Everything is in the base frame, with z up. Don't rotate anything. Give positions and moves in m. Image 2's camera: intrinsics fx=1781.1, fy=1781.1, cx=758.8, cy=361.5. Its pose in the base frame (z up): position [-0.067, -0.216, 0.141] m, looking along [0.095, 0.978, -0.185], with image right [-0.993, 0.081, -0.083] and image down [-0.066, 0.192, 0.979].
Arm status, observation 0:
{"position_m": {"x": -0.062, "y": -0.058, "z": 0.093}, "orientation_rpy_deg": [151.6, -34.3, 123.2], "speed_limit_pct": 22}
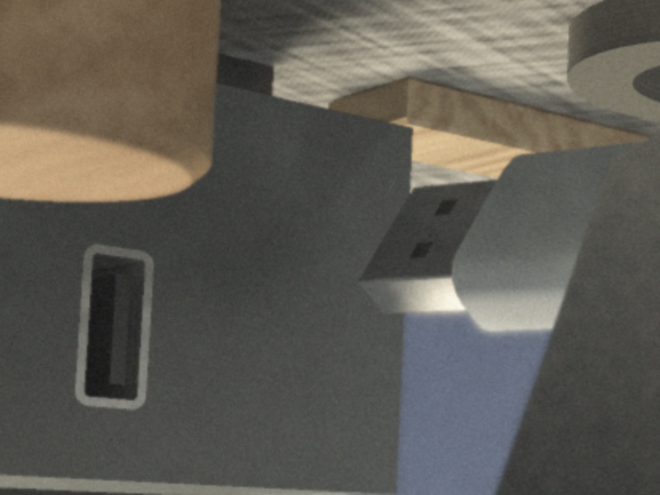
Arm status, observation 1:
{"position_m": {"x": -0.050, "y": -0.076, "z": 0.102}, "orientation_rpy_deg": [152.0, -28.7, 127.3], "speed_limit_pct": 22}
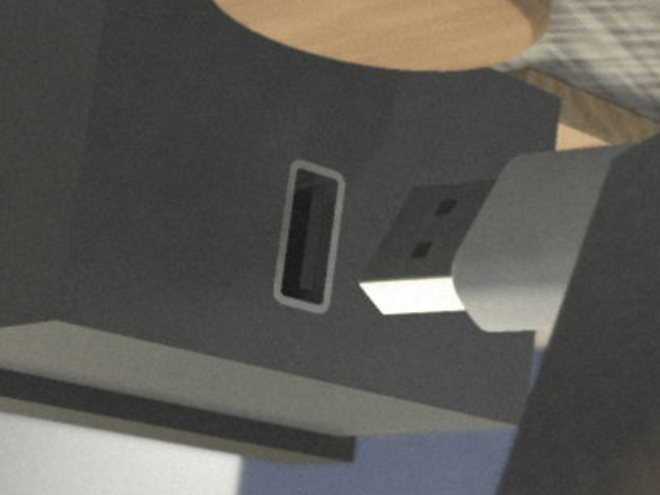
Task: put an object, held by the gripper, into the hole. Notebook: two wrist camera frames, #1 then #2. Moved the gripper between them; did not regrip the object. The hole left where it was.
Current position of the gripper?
{"x": -0.050, "y": -0.076, "z": 0.102}
